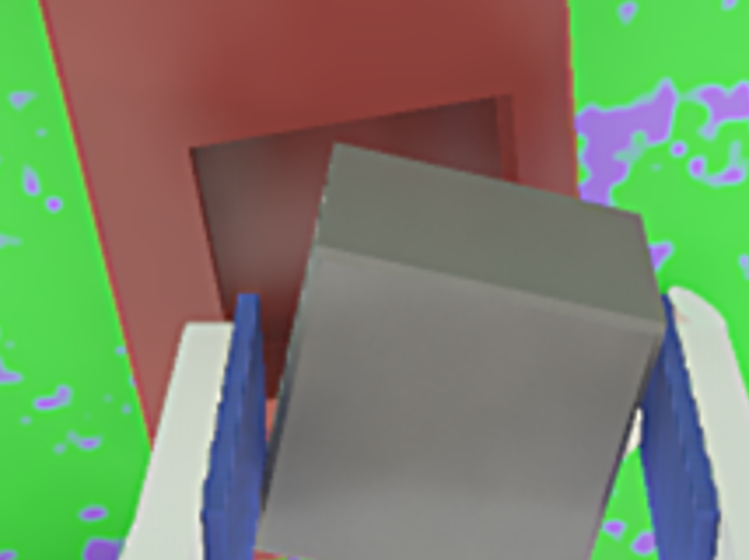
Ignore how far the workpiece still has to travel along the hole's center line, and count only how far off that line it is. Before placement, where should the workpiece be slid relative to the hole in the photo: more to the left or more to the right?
It should be slid more to the left.
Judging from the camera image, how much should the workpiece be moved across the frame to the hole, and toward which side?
7.1 mm toward the left
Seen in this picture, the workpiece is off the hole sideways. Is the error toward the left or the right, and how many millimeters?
Toward the right, 7.1 mm
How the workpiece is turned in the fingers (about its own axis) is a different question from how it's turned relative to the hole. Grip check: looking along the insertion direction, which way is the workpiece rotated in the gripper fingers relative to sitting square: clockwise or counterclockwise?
Clockwise
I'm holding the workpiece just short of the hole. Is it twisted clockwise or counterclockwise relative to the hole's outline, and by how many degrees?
Clockwise, 20 degrees.
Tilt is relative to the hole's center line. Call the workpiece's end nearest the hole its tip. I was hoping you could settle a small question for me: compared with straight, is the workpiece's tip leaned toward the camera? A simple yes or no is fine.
No
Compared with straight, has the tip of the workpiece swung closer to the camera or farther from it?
farther
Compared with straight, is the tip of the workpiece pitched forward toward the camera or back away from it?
The tip is pitched back away from the camera.
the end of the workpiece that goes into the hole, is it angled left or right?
right
